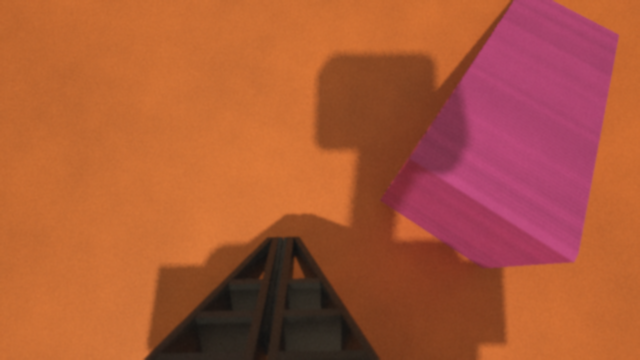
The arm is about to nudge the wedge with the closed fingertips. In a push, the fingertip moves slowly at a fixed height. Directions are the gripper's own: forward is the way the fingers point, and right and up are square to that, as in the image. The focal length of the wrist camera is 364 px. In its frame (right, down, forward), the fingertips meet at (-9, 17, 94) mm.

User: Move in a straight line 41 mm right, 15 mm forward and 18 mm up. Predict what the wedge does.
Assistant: It slides along with almost no turn.

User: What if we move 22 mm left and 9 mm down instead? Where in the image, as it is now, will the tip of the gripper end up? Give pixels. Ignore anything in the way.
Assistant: (202, 275)

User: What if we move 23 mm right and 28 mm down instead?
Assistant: (369, 326)
